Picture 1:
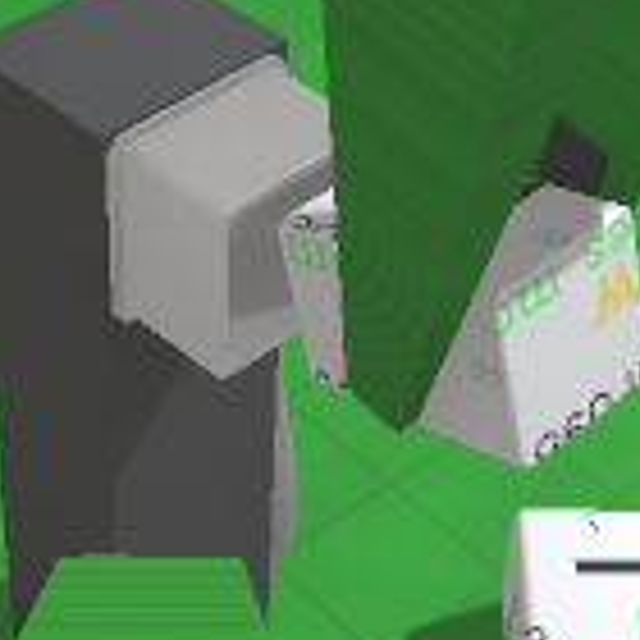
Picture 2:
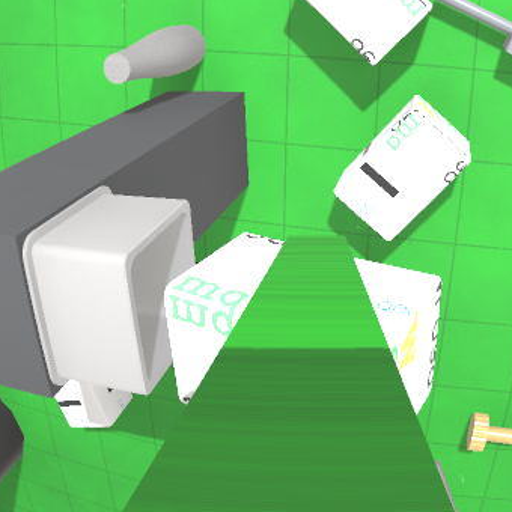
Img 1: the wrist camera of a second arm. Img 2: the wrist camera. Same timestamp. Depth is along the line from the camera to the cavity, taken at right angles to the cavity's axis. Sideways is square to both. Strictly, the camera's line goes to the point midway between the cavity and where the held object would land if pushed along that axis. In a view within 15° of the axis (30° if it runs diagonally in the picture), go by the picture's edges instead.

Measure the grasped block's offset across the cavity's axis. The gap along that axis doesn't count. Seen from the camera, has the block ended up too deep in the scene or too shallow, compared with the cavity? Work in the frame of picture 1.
Too shallow
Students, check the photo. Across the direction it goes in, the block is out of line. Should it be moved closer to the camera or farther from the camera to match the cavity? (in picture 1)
Farther
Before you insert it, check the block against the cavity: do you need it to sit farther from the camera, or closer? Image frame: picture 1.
Farther
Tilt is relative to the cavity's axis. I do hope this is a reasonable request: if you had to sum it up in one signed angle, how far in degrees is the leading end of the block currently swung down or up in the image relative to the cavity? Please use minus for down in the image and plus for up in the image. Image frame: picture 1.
-10°
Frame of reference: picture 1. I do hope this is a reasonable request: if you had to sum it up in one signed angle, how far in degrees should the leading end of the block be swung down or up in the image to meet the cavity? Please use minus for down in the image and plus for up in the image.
+10°
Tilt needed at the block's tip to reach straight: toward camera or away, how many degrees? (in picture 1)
Toward, 13°
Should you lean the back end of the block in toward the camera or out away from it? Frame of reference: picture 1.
away
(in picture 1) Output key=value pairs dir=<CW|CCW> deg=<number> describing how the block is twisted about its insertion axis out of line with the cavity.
dir=CCW deg=2
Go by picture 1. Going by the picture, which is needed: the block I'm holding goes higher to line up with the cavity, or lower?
lower
